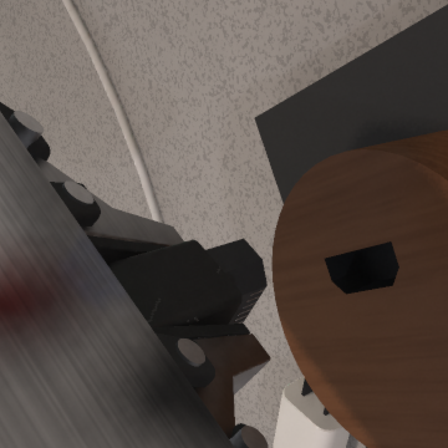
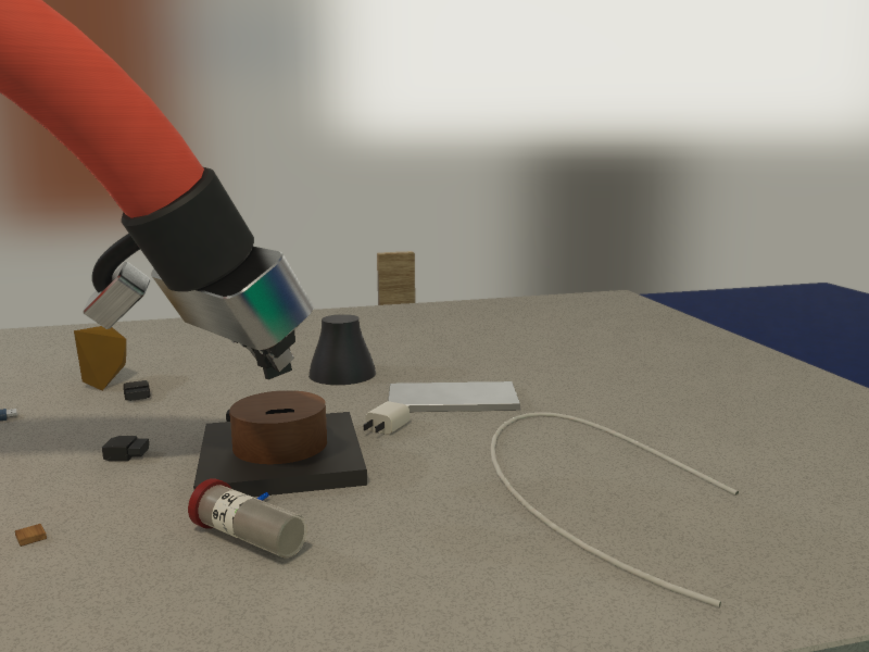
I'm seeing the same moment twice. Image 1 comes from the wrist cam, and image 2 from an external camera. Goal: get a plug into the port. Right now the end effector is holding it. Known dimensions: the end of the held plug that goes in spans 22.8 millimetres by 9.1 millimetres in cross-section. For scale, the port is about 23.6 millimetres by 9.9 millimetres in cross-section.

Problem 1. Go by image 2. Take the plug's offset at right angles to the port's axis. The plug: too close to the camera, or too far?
Too close
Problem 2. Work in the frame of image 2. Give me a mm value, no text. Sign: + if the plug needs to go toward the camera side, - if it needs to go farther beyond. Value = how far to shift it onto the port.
-5.2
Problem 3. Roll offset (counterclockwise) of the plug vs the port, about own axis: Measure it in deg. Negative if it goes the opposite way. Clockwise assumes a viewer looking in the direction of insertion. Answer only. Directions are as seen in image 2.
31
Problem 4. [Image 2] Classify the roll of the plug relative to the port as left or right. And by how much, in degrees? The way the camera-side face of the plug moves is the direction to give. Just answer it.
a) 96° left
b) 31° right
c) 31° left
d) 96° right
b
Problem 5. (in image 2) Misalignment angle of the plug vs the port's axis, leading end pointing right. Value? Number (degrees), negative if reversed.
9
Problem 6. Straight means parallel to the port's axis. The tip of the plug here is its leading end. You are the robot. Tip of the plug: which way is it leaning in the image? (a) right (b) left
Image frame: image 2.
a
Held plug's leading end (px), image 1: (236,294)
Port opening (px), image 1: (362,270)
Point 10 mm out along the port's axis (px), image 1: (332,282)
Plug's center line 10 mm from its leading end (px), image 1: (197,309)
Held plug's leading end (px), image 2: (277,374)
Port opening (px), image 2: (280,411)
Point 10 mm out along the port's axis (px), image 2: (279,399)
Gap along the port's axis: 34.0 mm
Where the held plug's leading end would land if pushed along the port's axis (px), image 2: (280,413)
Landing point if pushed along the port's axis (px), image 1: (355,249)
